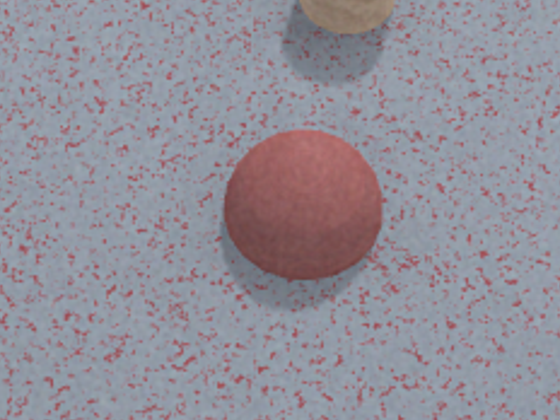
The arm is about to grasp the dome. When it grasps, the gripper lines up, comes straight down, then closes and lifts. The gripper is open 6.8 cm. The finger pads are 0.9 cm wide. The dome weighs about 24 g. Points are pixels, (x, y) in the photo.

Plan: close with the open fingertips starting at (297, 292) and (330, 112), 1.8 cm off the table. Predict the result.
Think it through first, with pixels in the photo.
Way in: clear.
The fingers overlap it by 0.9 cm from their tips.
They meet a corner or a slope.
That's too steep for friction to hold.
Answer: It slips out of the fingers as they lift.
